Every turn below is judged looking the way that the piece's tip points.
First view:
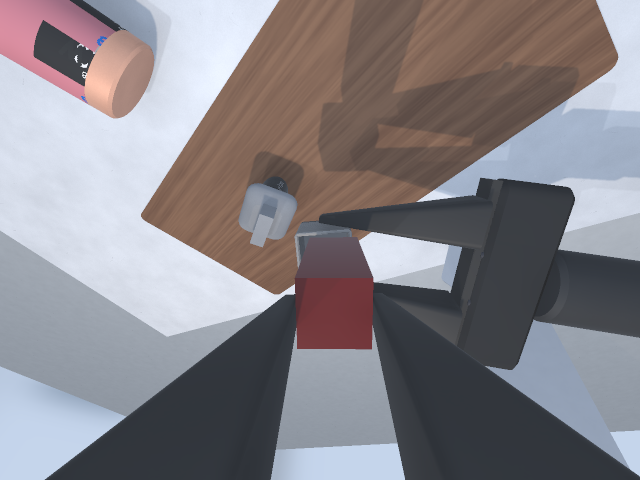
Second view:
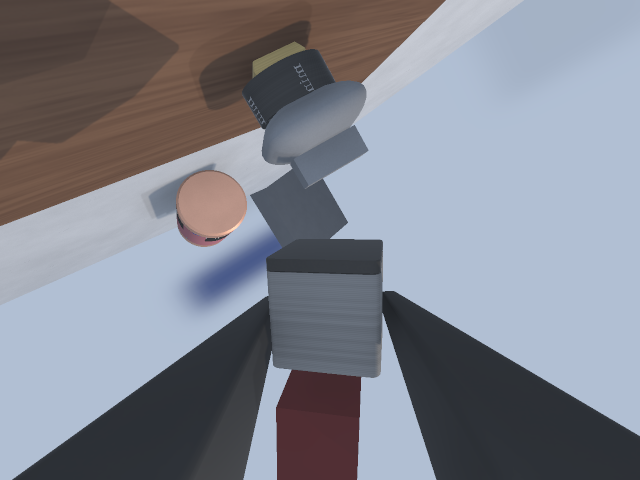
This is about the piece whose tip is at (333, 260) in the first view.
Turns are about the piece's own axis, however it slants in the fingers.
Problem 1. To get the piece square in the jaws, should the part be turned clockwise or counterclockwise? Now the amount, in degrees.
0.6° counterclockwise
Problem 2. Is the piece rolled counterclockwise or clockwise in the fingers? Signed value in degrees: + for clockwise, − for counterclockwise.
0.6
